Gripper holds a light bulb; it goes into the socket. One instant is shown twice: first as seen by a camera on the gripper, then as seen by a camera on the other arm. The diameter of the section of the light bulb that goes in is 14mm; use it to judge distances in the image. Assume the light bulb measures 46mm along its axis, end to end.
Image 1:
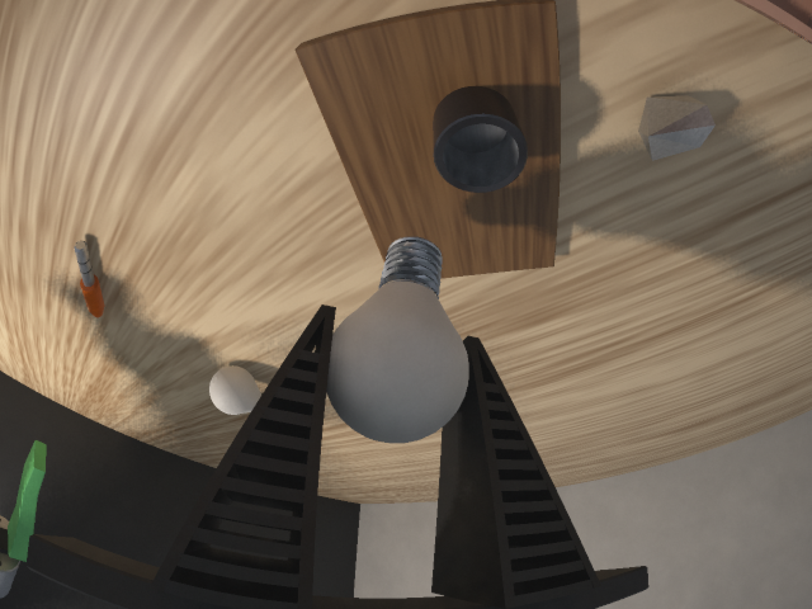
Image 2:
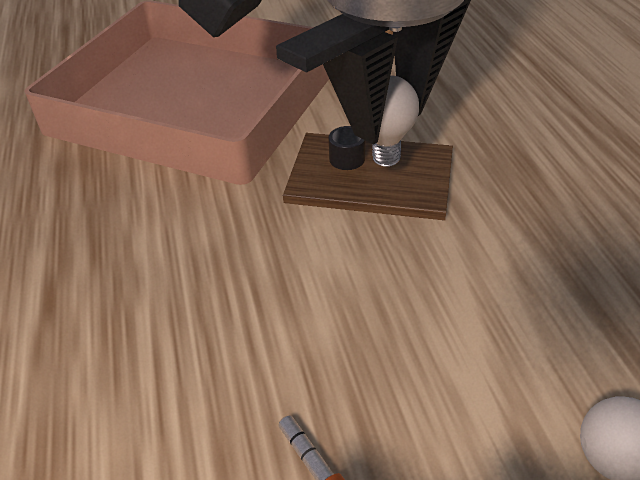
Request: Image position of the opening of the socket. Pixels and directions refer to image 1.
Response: (481, 156)
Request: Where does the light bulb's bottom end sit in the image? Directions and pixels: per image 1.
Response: (414, 254)
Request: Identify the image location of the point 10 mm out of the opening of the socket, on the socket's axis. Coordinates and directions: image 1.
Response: (486, 185)
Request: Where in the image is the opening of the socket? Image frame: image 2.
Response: (346, 136)
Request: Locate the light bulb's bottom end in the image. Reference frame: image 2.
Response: (386, 157)
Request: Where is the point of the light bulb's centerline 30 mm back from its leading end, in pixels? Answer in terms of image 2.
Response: (387, 109)
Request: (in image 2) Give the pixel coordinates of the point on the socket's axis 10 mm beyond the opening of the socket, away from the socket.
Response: (346, 120)
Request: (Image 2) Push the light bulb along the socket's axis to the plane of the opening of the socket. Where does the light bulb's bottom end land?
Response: (386, 162)
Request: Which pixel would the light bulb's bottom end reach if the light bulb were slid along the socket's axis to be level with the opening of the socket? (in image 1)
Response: (415, 246)
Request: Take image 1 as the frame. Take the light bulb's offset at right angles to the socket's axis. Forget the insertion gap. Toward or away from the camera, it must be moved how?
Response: Toward the camera
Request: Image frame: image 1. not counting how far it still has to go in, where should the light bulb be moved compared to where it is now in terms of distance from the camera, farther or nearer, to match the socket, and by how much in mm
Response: nearer, 25.6 mm
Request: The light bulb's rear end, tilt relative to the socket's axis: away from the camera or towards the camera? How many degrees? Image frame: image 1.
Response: 0 degrees
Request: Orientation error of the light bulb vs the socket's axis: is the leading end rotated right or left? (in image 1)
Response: right
